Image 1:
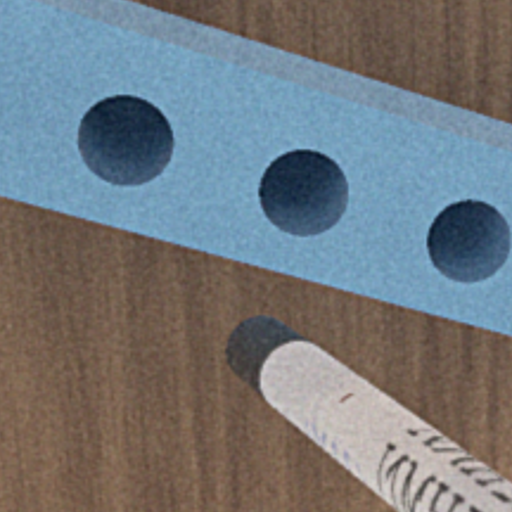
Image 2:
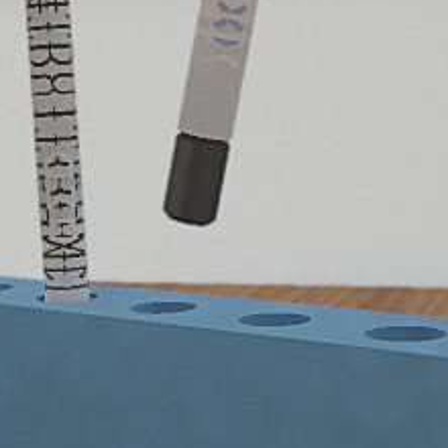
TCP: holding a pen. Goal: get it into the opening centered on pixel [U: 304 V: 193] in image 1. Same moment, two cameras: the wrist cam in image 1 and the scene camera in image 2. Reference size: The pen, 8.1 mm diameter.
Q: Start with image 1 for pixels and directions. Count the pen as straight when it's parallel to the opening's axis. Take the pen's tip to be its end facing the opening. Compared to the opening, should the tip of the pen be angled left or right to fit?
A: Right.
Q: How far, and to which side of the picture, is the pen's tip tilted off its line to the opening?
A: 15.4° to the left
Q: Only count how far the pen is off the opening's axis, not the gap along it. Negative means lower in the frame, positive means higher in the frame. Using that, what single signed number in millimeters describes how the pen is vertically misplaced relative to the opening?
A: -15 mm
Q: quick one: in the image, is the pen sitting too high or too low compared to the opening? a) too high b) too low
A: b
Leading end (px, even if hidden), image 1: (257, 347)
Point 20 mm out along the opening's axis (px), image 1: (318, 224)
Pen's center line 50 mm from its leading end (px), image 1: (433, 482)
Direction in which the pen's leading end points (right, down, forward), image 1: [-0.53, -0.26, 0.81]
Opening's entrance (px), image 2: (274, 319)
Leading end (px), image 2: (188, 220)
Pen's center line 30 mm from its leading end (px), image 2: (225, 22)
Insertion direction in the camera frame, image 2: [0.06, 1.00, -0.04]
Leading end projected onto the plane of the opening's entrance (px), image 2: (196, 336)
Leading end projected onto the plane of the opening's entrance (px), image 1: (249, 310)
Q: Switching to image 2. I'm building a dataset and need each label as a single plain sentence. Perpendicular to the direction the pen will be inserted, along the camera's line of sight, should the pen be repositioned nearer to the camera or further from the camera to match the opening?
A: It should be repositioned further from the camera.
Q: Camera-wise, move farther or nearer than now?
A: Farther
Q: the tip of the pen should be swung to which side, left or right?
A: right
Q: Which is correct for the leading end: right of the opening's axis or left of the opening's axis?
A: Left
